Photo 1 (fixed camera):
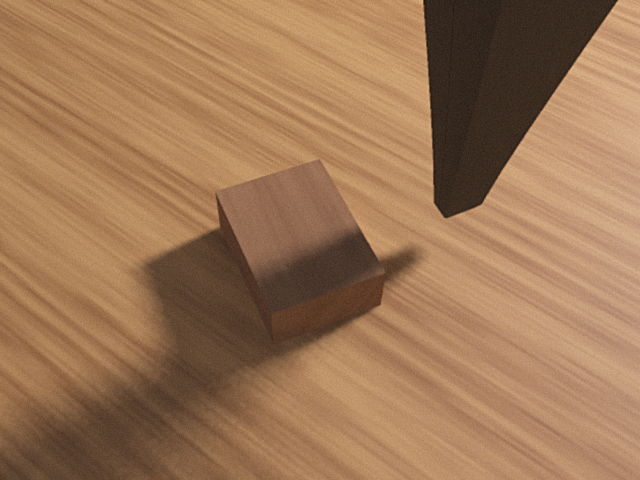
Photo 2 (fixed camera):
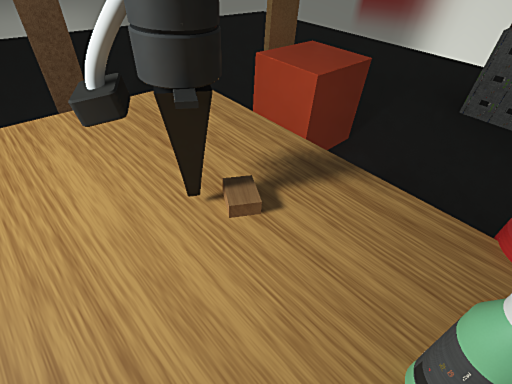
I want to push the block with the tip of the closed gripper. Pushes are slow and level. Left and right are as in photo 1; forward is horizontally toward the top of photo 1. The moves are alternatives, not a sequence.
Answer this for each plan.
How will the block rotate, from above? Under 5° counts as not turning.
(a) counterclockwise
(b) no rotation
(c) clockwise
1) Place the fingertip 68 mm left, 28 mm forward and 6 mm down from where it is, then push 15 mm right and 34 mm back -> b
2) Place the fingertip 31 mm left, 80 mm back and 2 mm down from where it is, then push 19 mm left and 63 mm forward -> b
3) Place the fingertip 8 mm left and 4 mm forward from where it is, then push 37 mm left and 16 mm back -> b
